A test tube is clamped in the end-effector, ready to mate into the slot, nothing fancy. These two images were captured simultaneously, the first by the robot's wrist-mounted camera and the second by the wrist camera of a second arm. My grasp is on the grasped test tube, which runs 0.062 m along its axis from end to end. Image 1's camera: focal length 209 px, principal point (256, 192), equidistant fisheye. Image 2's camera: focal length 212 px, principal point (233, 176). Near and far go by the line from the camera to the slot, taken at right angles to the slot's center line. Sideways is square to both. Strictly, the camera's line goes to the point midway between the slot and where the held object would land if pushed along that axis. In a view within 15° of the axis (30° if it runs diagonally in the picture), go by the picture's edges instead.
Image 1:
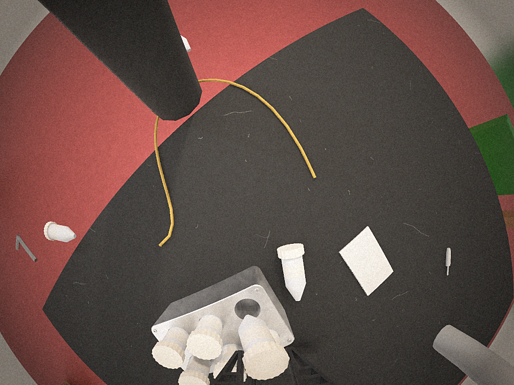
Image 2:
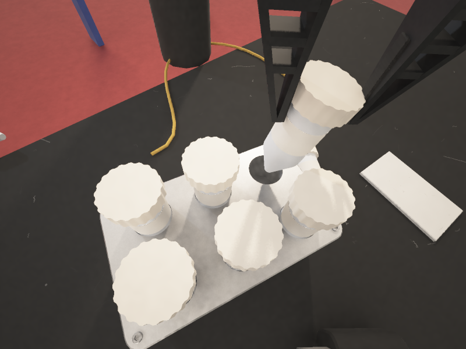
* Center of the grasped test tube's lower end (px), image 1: (247, 317)
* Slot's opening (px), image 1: (247, 309)
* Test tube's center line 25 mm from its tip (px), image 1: (254, 333)
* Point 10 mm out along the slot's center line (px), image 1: (247, 315)
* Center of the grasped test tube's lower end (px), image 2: (268, 168)
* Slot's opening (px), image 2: (265, 169)
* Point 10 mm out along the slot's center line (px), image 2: (268, 160)
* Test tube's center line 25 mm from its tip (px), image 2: (287, 144)
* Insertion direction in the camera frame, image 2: [-0.05, 0.49, 0.87]
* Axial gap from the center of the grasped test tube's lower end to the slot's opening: 7 mm
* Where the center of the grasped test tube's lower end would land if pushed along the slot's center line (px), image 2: (266, 174)
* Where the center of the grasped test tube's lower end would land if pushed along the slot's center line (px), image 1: (247, 313)
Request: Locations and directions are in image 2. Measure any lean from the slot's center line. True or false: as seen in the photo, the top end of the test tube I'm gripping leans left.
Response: False
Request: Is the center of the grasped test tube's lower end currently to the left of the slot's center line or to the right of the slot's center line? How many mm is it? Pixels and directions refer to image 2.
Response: Right, 2 mm
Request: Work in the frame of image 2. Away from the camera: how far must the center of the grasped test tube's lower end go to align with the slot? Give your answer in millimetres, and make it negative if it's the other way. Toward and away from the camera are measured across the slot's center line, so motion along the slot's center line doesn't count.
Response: 4
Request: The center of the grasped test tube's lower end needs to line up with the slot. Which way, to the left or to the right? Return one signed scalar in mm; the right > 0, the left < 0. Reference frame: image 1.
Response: 0
